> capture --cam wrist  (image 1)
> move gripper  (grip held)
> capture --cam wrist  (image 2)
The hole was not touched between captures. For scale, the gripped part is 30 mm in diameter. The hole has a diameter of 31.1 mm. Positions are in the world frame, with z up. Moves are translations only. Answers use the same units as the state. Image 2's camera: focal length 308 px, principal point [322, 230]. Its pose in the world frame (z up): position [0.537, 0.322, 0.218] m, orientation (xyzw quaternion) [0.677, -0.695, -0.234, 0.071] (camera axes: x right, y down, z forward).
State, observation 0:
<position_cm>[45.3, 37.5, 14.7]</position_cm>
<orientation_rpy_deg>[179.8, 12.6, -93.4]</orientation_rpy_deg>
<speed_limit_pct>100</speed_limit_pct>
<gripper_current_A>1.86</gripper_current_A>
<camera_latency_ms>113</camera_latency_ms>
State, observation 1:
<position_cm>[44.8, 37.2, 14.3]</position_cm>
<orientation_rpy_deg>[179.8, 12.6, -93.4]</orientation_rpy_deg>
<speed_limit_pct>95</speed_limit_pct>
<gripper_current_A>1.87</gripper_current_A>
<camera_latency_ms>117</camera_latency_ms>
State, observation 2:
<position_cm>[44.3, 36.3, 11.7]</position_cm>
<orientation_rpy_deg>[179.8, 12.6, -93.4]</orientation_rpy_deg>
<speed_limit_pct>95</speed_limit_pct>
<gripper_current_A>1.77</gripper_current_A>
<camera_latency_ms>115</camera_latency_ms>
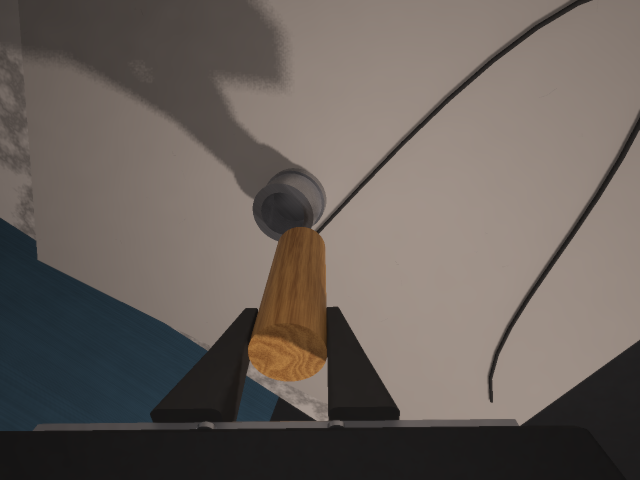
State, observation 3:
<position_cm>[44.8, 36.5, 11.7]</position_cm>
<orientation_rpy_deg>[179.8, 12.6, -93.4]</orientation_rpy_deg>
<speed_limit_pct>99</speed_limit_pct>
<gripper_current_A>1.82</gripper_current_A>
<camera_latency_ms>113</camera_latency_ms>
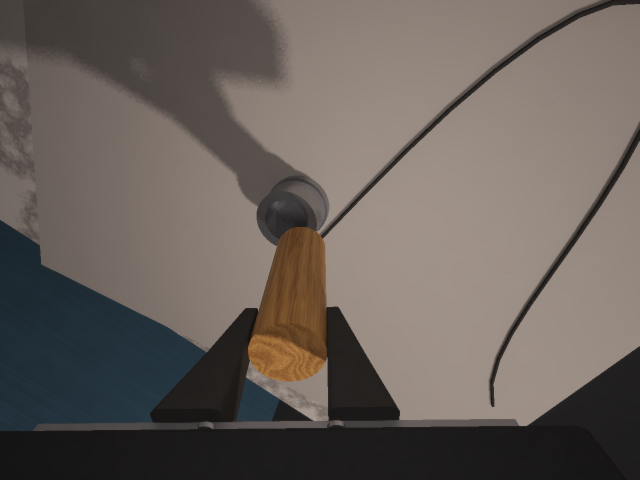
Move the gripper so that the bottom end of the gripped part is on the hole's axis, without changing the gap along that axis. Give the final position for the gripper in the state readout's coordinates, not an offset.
[45.6, 38.2, 11.7]

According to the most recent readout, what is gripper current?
1.82 A

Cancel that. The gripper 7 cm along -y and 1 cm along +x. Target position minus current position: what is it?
[1.0, -7.0, 0.0]
